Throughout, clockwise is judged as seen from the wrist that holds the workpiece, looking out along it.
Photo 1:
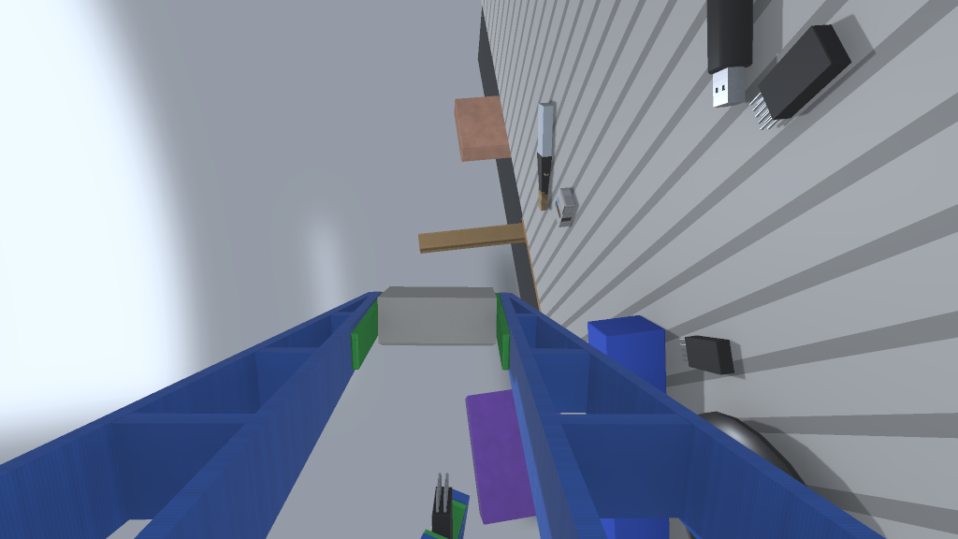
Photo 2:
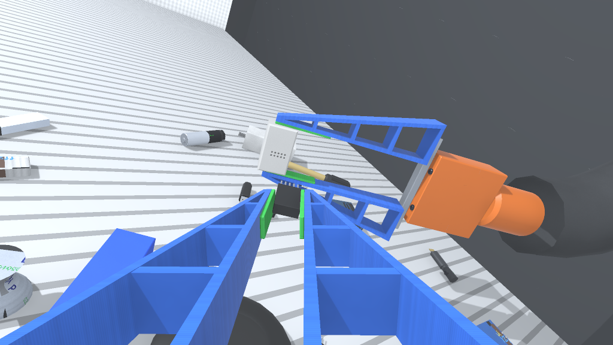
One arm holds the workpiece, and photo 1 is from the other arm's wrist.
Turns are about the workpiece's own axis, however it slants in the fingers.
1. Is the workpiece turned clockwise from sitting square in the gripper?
yes
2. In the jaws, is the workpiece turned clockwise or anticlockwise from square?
clockwise
